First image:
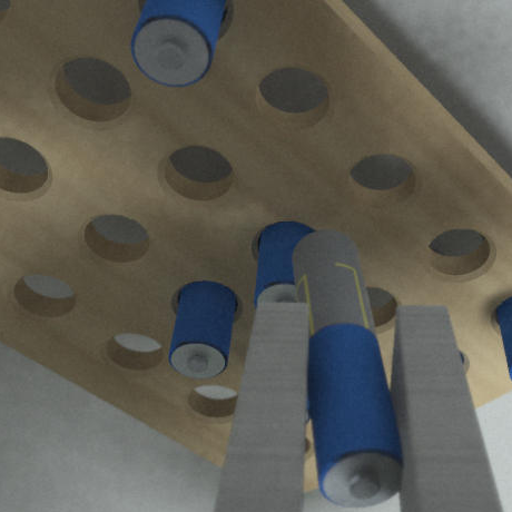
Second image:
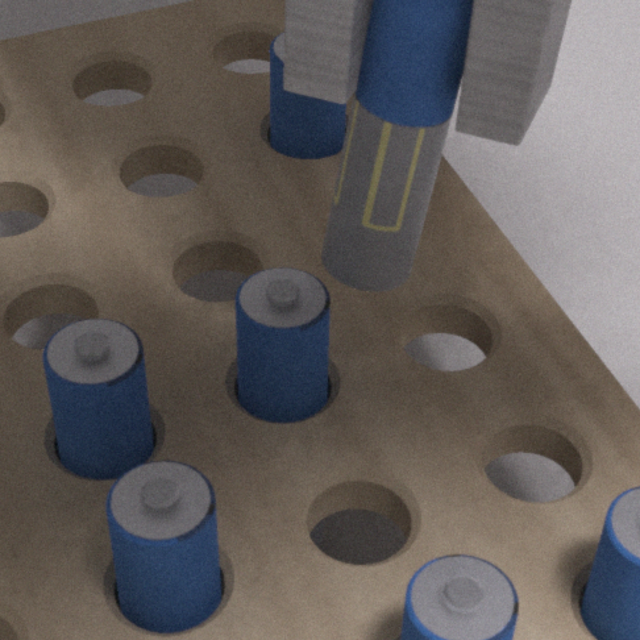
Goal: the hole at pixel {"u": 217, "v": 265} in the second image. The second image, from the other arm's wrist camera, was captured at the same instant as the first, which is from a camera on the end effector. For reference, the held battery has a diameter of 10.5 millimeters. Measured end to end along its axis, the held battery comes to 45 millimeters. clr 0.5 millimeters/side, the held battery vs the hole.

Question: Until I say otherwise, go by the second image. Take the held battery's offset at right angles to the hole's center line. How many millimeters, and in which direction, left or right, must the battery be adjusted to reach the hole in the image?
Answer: 17.7 mm, left
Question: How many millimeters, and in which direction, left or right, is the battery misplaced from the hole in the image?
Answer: 17.7 mm, right
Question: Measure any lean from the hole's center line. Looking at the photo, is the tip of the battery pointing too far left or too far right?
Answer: It's pointing too far left.
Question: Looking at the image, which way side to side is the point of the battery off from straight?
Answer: Left
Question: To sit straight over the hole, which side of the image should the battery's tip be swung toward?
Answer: Right
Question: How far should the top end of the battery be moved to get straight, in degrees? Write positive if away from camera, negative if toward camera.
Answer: -3°
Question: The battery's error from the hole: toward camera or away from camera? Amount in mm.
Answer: Toward camera, 12.9 mm.
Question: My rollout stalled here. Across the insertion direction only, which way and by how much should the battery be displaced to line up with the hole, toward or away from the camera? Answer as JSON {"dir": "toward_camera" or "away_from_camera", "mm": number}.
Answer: {"dir": "away_from_camera", "mm": 12.9}
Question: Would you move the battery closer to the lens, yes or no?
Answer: No
